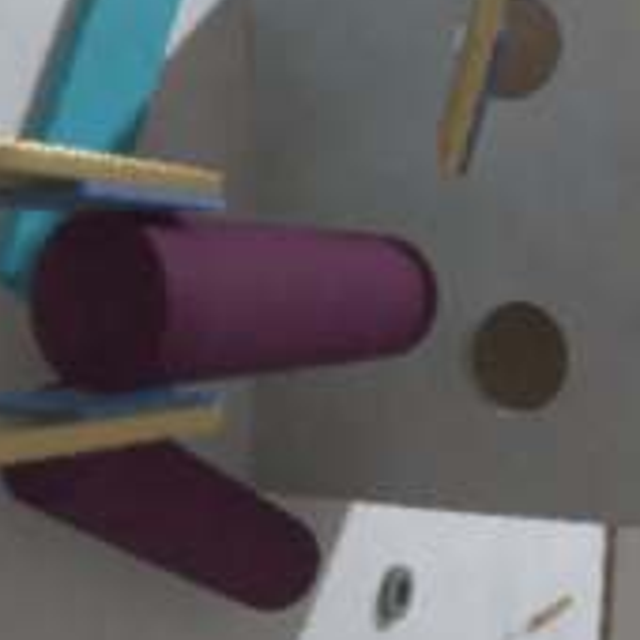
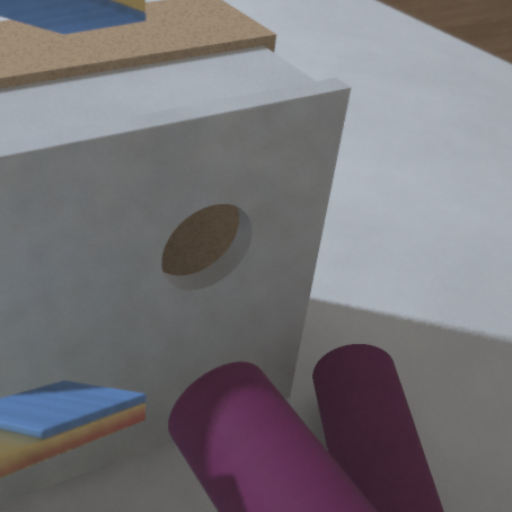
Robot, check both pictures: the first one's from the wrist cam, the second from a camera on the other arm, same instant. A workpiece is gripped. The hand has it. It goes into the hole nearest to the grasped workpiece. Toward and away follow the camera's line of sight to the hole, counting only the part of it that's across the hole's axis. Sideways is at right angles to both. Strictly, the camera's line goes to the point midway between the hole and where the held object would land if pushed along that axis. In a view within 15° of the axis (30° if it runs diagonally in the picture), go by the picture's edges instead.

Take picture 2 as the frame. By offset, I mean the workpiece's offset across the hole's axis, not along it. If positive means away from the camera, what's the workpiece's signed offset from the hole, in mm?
+8.6 mm
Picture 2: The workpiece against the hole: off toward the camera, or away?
away
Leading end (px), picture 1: (381, 296)
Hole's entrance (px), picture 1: (514, 358)
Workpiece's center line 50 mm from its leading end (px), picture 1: (263, 298)
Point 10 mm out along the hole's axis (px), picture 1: (500, 360)
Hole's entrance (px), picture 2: (207, 248)
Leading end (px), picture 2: (217, 405)
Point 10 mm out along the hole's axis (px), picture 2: (226, 269)
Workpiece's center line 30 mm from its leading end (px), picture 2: (286, 501)
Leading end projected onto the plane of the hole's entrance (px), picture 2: (155, 316)
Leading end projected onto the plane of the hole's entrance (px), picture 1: (442, 296)
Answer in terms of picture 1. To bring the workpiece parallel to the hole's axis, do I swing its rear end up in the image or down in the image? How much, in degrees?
0°
